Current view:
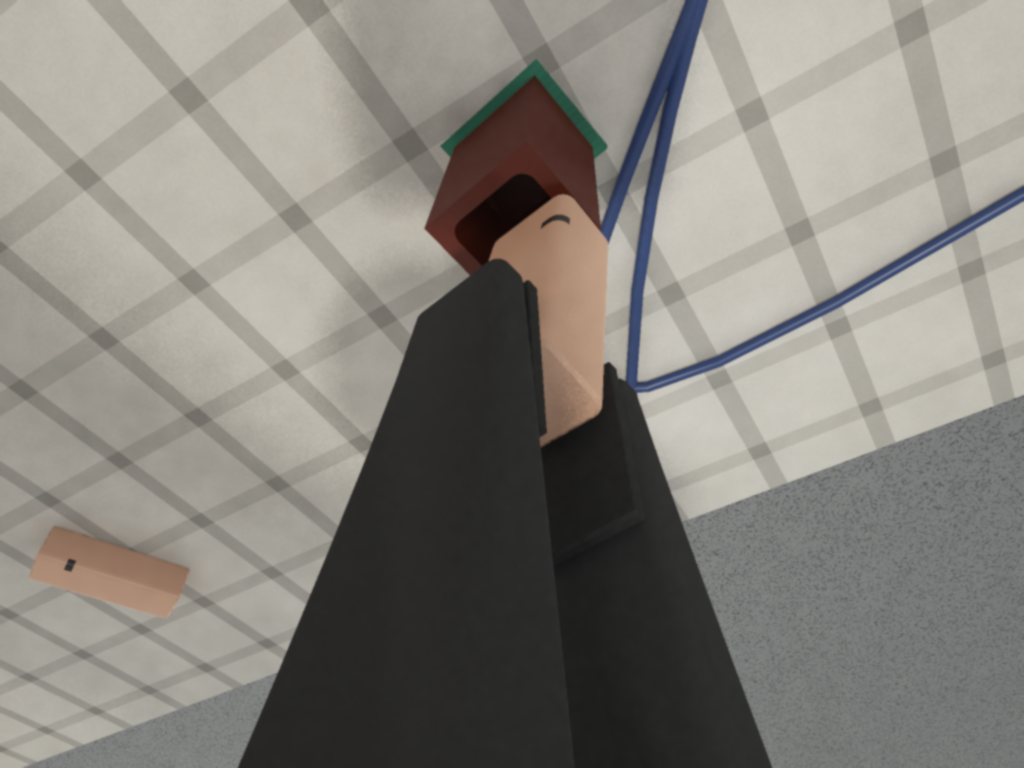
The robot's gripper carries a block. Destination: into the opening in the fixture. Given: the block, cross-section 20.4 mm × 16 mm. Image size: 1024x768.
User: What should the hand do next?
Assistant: Tilt the block's rear end 4° right, pivoting on its tip. Shift the block 8.4 mm left. Then slide it straight in.
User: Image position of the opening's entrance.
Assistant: (511, 229)
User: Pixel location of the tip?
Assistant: (550, 247)
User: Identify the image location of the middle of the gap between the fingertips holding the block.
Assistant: (530, 354)
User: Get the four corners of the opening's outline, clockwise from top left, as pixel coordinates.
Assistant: (447, 230), (524, 166), (576, 227), (500, 285)
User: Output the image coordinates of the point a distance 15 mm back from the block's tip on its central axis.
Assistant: (544, 279)
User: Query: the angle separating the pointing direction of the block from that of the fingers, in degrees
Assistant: 9°
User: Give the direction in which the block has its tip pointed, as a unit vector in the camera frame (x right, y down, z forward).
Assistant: [0.13, -0.56, 0.82]
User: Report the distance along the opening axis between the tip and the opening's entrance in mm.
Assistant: 7.0 mm
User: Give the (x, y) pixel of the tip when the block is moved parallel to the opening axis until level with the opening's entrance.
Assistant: (551, 233)
